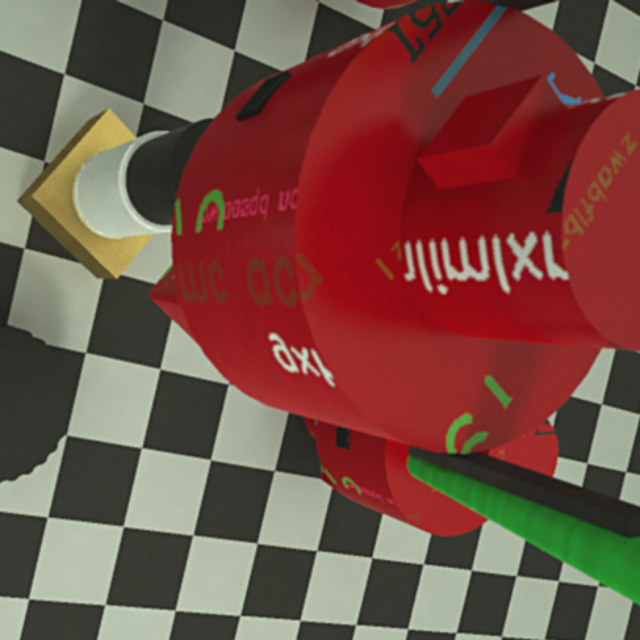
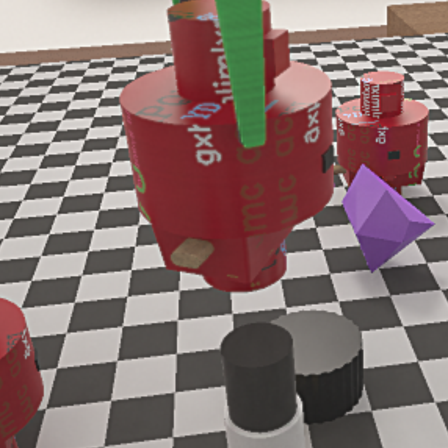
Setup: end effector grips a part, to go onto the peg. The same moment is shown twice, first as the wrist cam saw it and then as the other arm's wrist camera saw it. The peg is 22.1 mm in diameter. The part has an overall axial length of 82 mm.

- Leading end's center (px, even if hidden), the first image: (237, 251)
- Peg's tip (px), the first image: (215, 169)
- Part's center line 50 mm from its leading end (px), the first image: (422, 238)
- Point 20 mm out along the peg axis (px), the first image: (266, 156)
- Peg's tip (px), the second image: (256, 343)
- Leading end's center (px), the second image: (244, 269)
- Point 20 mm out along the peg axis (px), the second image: (251, 289)
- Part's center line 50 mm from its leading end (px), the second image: (229, 121)
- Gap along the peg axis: 15.5 mm
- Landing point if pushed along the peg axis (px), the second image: (248, 309)
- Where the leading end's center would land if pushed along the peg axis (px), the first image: (201, 253)

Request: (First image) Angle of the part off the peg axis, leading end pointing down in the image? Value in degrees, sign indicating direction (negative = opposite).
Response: 1

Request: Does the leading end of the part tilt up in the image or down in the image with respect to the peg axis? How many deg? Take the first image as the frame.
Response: Down, 1 degree

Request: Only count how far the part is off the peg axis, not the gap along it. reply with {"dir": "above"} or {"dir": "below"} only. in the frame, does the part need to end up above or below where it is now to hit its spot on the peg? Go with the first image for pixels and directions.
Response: {"dir": "above"}

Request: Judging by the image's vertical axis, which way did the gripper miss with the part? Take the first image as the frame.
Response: Down

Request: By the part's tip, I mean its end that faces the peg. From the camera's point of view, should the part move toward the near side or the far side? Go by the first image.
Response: Toward the far side.

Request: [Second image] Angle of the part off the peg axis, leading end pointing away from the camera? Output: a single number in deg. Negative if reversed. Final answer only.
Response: 1
